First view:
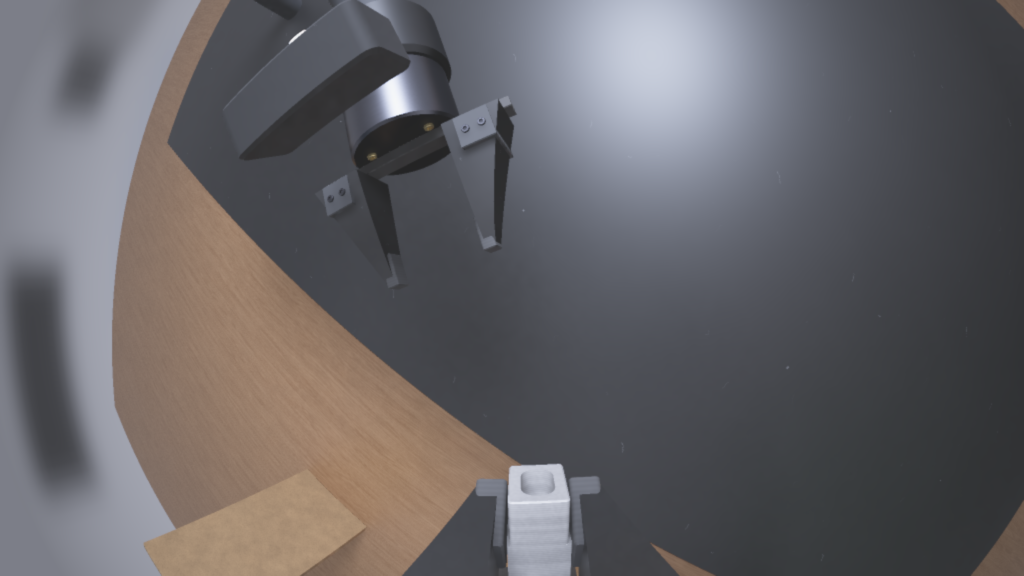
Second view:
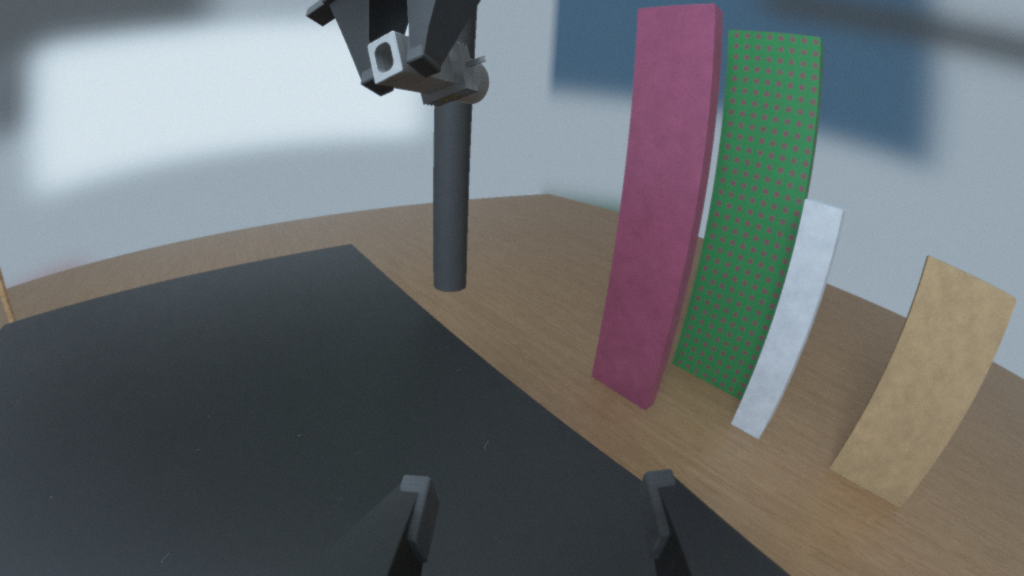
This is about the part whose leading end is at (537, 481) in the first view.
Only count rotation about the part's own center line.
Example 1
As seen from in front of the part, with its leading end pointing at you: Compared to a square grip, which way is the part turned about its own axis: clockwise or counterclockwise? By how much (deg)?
2.3 deg counterclockwise

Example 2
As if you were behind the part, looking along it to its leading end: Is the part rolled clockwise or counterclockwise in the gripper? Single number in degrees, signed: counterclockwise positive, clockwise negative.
-2.3
